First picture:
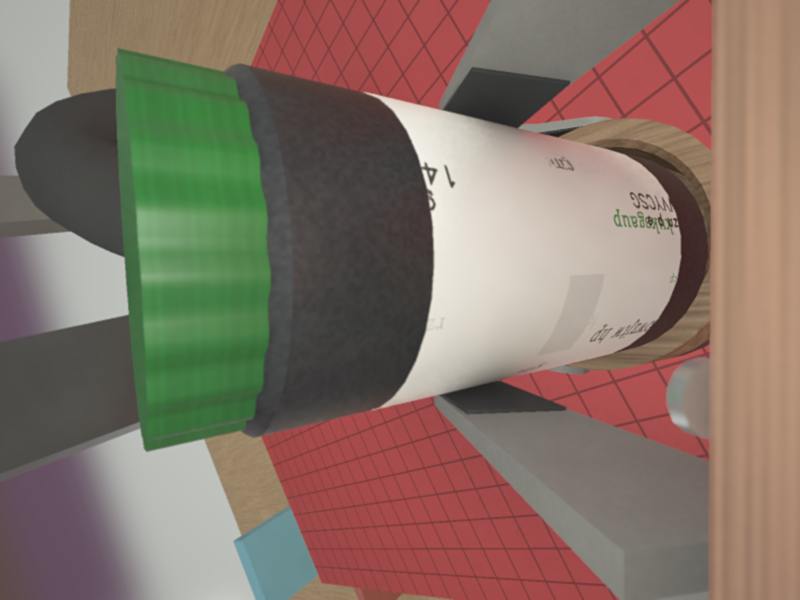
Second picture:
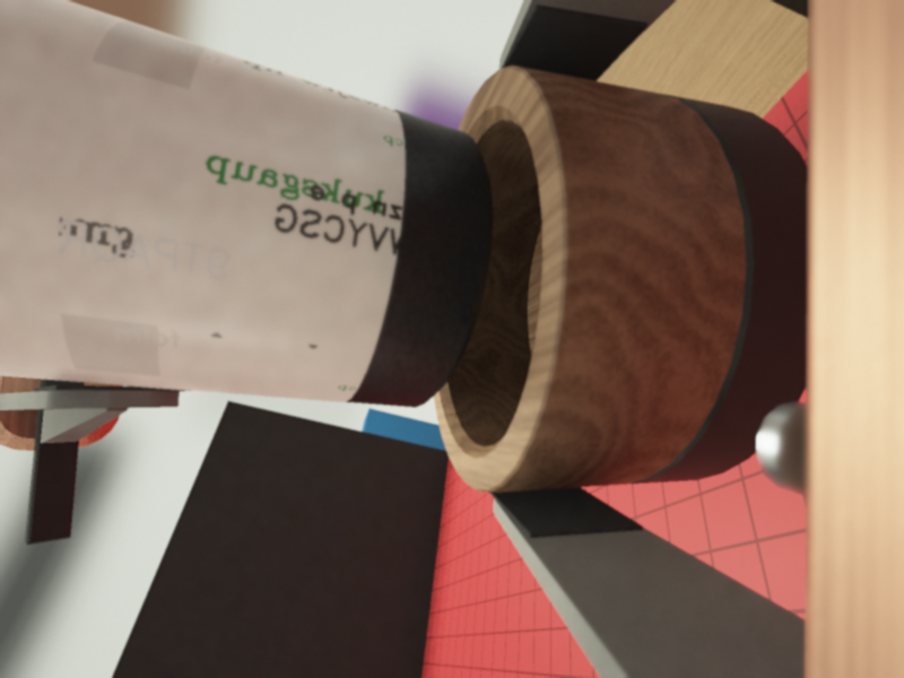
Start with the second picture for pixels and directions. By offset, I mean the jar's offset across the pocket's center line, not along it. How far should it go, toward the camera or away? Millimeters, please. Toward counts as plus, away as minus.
+7.6 mm

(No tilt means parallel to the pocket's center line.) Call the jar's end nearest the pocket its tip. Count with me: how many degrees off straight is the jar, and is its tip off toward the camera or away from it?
7 degrees, away from the camera.

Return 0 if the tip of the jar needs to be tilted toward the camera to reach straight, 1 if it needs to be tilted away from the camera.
0

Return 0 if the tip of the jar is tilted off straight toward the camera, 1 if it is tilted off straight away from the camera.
1

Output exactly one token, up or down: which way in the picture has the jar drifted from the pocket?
up

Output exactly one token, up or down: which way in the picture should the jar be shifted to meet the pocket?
down

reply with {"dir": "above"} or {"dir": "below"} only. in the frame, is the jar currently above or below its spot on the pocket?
{"dir": "above"}

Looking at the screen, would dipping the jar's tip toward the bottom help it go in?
No

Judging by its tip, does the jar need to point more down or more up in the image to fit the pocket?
up

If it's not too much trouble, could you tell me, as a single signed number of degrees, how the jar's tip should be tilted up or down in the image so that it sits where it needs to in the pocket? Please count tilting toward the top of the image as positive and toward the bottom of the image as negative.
+7°
